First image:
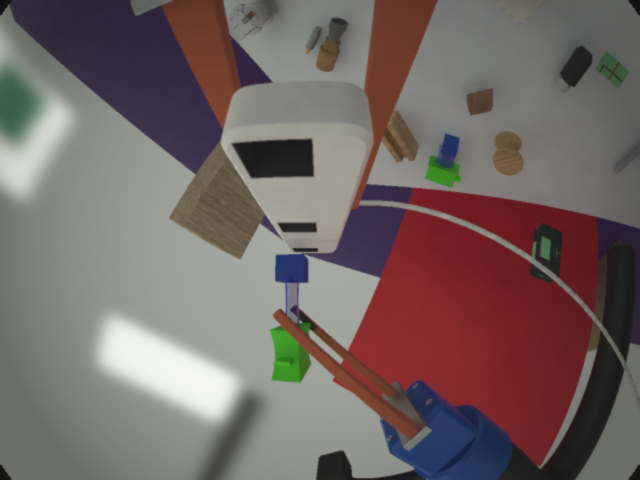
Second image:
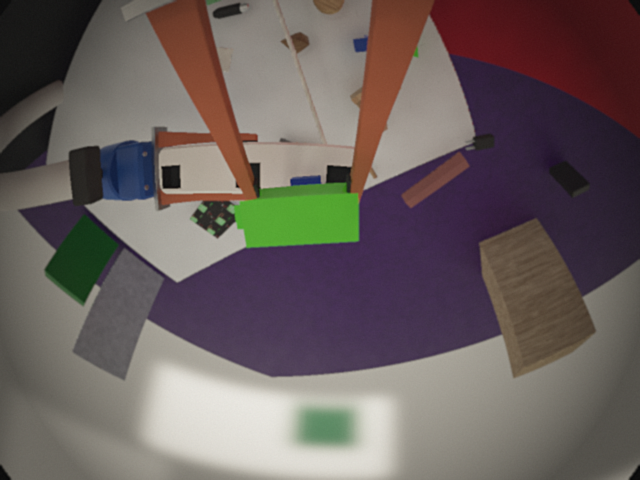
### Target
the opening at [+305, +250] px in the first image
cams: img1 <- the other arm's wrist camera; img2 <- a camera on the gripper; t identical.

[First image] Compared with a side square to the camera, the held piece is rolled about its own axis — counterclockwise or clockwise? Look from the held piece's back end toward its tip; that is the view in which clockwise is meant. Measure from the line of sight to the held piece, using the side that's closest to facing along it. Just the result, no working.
Counterclockwise
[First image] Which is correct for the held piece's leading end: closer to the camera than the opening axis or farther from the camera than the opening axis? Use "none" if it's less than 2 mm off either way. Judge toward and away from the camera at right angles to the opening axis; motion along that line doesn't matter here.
Closer
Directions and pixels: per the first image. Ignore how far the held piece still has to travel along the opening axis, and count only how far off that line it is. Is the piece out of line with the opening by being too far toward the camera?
Yes
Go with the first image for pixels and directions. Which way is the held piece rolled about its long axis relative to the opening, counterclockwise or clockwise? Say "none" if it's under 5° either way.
Counterclockwise
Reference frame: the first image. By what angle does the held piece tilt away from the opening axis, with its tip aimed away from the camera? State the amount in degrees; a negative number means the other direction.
0.8
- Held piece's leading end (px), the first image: (292,256)
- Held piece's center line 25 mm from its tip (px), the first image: (292,290)
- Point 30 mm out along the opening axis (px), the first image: (305,286)
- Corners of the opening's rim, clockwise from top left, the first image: (292,247), (317,247), (317,252), (294,252)
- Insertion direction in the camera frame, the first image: [0.00, -0.98, 0.22]
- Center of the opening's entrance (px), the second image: (339,178)
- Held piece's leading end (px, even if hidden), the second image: (307,189)
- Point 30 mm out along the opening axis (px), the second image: (344,184)
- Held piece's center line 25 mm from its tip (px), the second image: (306,195)
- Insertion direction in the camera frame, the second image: [-0.02, -0.36, 0.93]
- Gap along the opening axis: 8.8 mm
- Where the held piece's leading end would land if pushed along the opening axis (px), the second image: (307,187)
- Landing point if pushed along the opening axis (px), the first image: (292,244)
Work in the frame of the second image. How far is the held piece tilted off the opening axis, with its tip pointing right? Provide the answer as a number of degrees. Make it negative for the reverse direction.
0.7
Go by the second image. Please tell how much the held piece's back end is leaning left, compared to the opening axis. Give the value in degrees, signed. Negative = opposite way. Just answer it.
0.7
